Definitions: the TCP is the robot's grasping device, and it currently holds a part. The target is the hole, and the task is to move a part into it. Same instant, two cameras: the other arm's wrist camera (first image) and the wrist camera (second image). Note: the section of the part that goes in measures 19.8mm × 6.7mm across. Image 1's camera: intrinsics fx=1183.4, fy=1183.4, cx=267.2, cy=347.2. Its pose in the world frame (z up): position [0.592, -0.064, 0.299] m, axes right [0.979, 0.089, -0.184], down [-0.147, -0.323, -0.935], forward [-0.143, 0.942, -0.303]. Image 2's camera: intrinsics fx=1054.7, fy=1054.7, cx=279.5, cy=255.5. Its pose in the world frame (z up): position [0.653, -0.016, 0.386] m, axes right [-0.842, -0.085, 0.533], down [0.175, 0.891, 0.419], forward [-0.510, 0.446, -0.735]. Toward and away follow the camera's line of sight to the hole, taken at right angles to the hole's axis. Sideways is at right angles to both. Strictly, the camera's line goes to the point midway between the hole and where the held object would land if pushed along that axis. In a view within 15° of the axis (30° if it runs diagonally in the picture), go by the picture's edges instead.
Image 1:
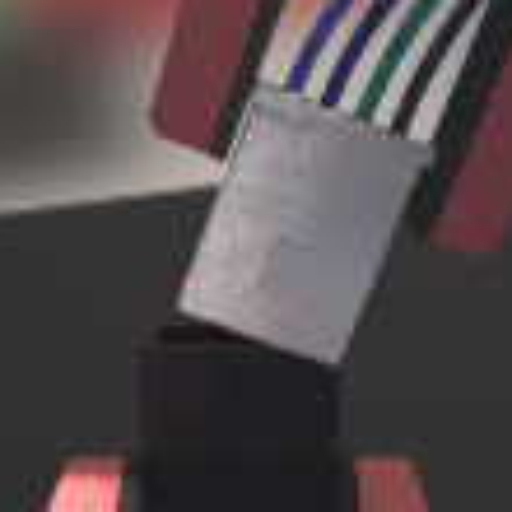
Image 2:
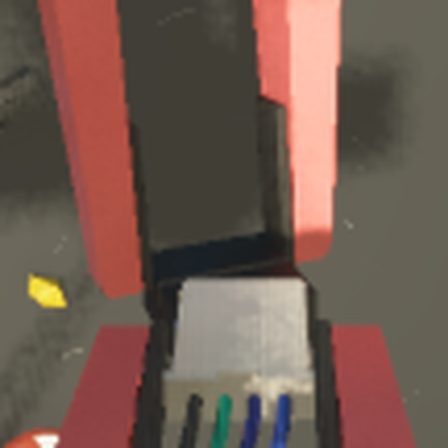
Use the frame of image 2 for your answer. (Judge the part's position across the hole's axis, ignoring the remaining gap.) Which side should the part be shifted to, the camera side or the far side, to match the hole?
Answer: The far side, 9.9 mm.
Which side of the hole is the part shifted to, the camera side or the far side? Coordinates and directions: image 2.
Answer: The camera side, 9.9 mm.
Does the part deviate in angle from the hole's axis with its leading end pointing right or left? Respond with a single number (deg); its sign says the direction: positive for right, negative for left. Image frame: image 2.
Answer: 19
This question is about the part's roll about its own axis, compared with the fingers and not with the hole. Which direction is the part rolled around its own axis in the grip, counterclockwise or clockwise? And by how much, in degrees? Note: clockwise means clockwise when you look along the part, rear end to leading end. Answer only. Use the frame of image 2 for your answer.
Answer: 0 degrees
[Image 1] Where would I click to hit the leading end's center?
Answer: [257, 331]
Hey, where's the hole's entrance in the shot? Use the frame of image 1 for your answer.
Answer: [239, 334]
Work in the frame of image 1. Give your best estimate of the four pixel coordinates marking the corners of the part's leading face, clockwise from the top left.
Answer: [180, 295], [334, 351], [337, 369], [176, 310]
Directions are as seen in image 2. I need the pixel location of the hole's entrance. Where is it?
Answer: [250, 334]
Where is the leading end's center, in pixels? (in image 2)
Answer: [243, 297]
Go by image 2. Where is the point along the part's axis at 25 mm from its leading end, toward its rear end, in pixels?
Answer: [240, 390]
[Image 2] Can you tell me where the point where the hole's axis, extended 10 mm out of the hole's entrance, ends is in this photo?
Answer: [271, 365]
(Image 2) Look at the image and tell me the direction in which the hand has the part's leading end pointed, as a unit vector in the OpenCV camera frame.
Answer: [-0.01, -0.50, 0.87]
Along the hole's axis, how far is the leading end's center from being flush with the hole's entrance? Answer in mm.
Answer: 3.6 mm
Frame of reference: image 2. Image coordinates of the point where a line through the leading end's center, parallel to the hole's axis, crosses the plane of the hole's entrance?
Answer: [236, 287]
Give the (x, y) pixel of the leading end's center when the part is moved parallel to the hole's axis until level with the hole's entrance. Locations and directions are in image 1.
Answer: [257, 360]
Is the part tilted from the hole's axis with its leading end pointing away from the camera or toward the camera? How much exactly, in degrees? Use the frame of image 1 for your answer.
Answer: Toward, 1 degree
